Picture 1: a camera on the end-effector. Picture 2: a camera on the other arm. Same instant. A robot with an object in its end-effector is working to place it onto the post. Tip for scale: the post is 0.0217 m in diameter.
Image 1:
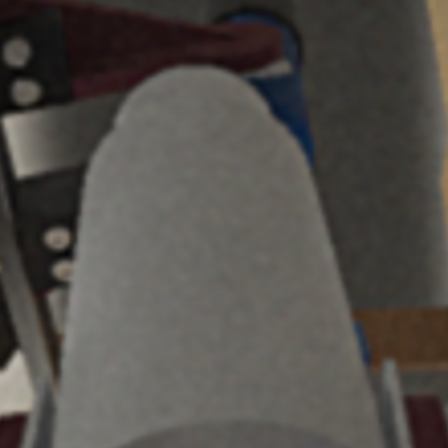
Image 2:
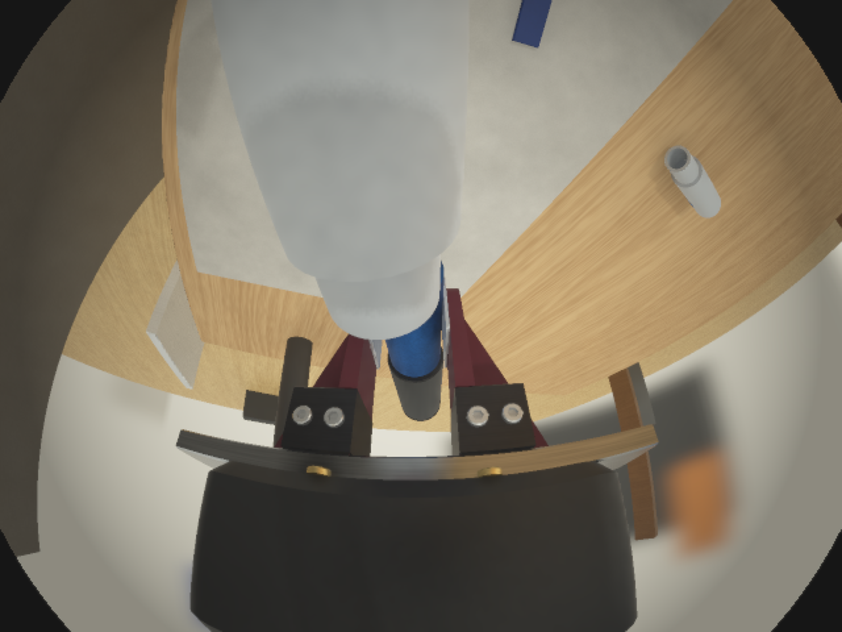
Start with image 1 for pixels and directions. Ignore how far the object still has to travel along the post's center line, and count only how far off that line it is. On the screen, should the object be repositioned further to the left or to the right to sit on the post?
It should be repositioned further to the right.

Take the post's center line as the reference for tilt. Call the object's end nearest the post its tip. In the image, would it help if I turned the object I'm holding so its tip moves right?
Yes

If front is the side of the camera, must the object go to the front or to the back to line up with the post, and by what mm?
To the back, 4.2 mm.

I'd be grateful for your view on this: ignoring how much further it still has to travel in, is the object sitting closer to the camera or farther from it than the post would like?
closer

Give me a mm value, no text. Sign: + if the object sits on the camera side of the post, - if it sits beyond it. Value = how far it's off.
4.2
